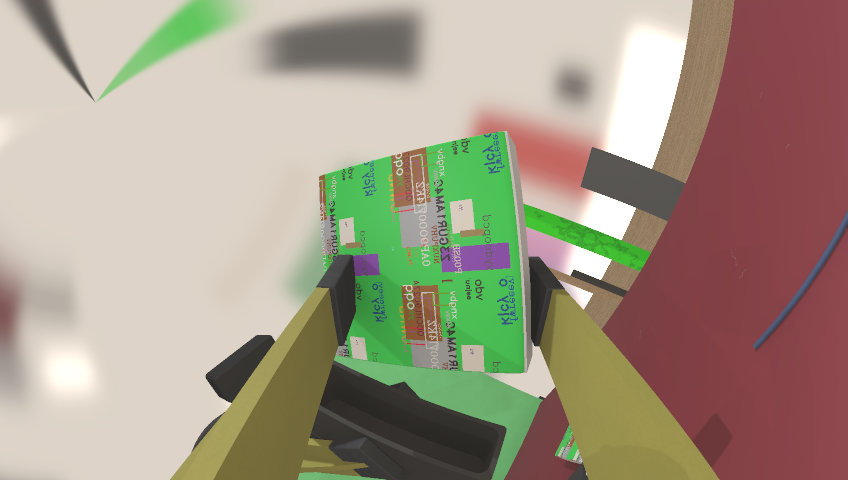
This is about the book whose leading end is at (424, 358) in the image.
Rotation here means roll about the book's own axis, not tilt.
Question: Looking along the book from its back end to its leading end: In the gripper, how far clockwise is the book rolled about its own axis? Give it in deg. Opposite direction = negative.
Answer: 26
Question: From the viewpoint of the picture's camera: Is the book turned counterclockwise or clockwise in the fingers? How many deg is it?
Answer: Clockwise, 26°
